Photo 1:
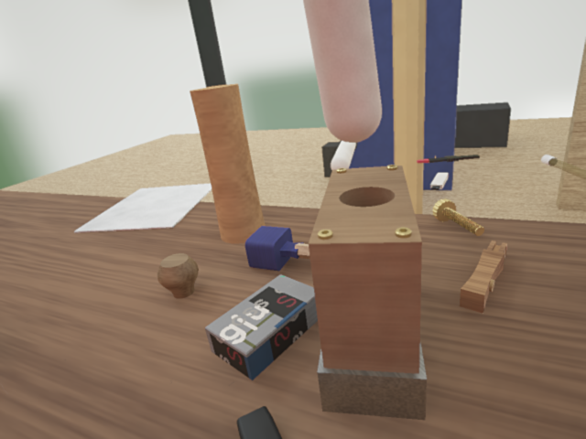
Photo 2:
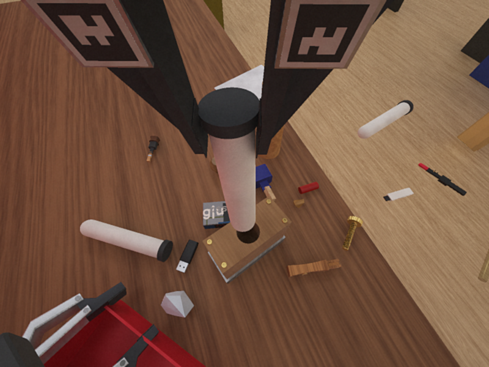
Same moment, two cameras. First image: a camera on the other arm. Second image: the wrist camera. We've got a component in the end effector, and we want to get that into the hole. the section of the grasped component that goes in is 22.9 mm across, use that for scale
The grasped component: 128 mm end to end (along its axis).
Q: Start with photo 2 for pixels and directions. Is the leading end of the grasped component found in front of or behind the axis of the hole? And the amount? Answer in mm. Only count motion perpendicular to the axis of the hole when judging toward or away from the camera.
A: 0.1 mm in front
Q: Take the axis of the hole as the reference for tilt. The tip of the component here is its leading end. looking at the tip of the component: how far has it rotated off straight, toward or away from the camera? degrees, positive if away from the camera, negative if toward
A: -5°
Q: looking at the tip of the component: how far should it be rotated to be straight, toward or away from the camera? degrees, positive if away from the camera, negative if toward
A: +5°
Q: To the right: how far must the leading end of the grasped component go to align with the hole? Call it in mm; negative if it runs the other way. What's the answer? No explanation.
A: 4.7
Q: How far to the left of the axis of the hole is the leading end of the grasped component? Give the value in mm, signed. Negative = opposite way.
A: 4.7
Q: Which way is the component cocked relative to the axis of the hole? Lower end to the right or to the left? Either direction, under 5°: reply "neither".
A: neither
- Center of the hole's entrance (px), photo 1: (366, 196)
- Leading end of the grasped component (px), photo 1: (356, 141)
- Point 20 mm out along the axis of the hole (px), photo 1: (364, 152)
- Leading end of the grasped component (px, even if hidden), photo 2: (243, 223)
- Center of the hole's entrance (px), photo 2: (248, 231)
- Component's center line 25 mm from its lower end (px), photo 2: (242, 211)
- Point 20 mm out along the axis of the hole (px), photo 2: (248, 225)
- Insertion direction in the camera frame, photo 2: [0.00, 0.49, 0.87]
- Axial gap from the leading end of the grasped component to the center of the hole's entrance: 26.1 mm
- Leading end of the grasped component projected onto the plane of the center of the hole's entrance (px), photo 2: (243, 231)
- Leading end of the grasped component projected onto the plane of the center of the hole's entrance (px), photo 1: (360, 199)
